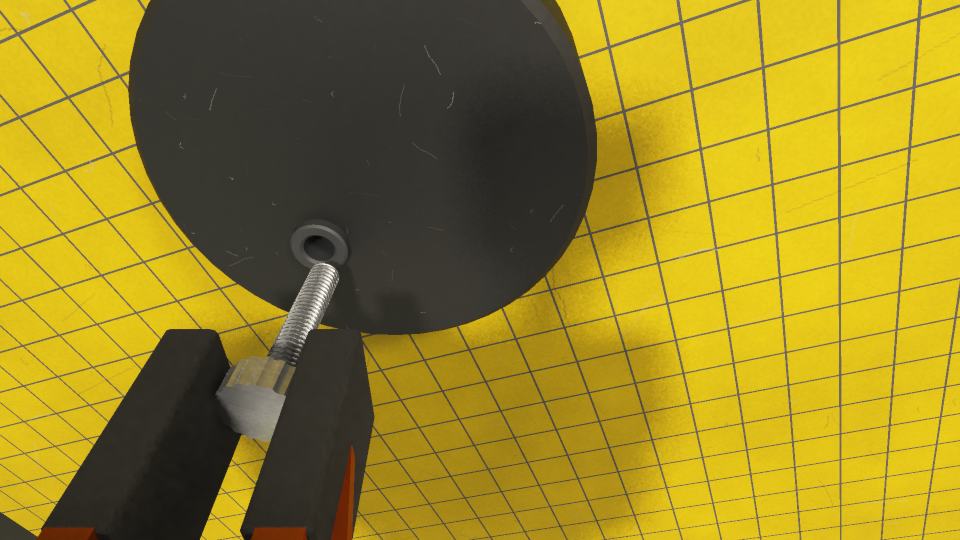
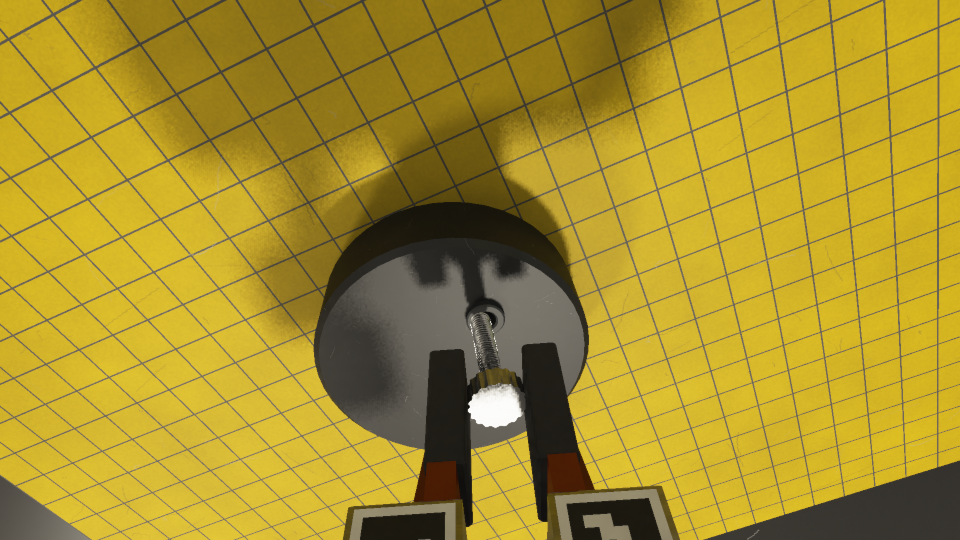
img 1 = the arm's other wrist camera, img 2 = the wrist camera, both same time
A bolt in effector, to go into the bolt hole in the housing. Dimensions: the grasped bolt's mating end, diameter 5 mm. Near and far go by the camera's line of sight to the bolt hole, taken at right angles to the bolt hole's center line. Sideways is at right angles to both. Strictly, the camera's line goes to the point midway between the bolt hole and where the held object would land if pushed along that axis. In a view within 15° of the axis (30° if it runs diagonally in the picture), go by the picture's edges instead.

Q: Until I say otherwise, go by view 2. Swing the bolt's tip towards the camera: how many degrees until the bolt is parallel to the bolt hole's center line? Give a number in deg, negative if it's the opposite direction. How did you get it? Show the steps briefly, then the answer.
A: If it were straight, the bolt would be seen about 38° from end-on
It's seen about 37° from end-on
Its back end leans 38 - 37 = 1° towards the camera, so its tip points away from the camera
So: 1
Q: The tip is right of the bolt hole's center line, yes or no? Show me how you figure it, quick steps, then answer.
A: Tip at (480, 320), bolt hole at (485, 321)
Gap along the axis ≈ 2.9 mm
Pushed straight in, it lands at (479, 312)
Its miss has a component of 5.5 px left
Scale that way ≈ 4.03 px/mm
Offset = 5.5 / 4.03 = 1.4 mm
So: no
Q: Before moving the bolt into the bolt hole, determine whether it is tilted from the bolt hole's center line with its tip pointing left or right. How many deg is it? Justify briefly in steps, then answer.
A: Tip at (480, 320)
20 mm back along its center line: (491, 374)
If it were straight, that would be at (486, 376)
The difference has a component of 4.7 px right
At about 4.67 px/mm, that's 4.7 / 4.67 = 1.0 mm
Its back end leans asin(1.0 / 20) = 3° that way, so its tip points left
So: 3° left
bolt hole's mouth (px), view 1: (318, 250)
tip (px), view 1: (325, 273)
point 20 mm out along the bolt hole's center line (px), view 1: (282, 331)
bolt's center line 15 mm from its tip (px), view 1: (295, 336)
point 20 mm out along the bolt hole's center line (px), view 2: (493, 376)
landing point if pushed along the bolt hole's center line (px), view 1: (329, 263)
